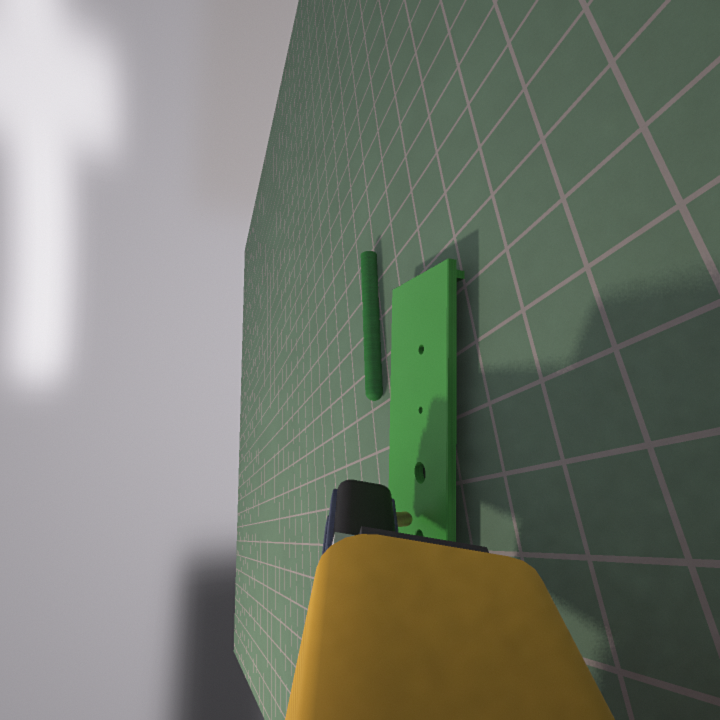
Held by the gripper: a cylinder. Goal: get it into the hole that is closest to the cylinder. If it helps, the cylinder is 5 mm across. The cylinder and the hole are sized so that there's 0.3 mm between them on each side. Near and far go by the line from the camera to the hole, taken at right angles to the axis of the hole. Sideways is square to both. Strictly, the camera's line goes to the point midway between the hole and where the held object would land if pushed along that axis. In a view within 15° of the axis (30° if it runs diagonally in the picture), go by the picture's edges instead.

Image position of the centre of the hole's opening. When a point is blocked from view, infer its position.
x=419, y=537
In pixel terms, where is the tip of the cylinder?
x=411, y=518
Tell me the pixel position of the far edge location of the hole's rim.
x=415, y=537
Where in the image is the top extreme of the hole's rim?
x=418, y=529
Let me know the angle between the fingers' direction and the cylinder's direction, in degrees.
70°
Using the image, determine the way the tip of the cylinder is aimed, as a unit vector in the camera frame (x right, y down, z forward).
[0.92, 0.07, 0.38]
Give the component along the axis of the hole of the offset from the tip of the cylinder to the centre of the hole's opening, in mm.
2 mm
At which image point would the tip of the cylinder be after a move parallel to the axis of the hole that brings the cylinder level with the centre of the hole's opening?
x=415, y=518
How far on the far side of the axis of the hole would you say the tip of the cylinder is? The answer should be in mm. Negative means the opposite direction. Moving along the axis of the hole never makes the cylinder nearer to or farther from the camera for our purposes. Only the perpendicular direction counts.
1
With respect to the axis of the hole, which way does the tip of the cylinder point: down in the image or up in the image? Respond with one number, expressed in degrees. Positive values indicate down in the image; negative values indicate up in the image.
0
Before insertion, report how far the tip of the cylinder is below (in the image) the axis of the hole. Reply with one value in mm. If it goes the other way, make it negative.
-7
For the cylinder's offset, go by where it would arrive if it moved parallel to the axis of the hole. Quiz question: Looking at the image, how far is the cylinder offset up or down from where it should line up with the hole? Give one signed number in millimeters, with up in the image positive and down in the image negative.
+7 mm
